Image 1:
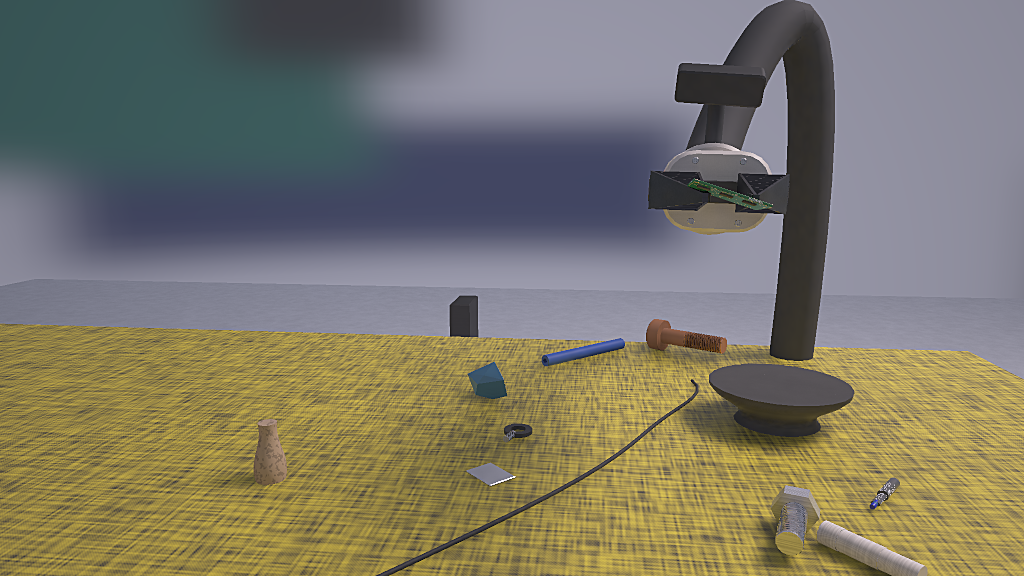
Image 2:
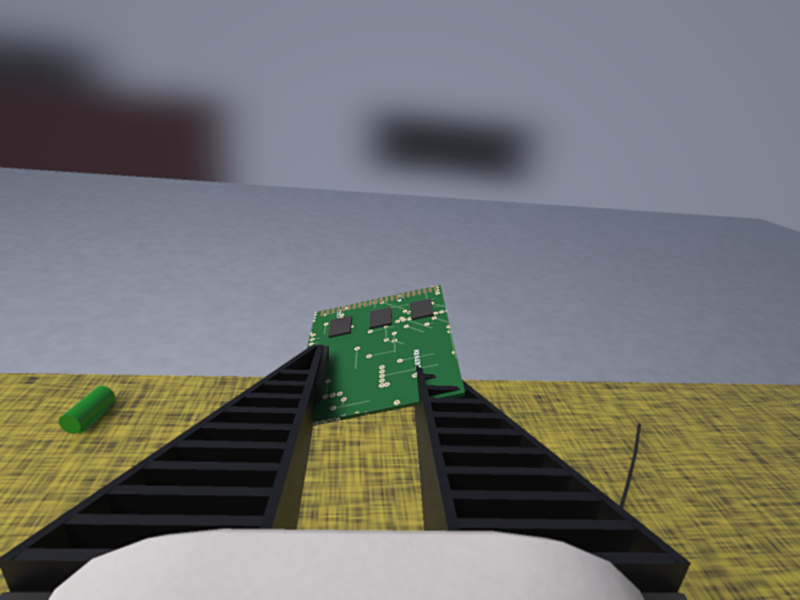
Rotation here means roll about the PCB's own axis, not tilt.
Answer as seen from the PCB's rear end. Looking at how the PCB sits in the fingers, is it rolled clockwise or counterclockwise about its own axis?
counterclockwise
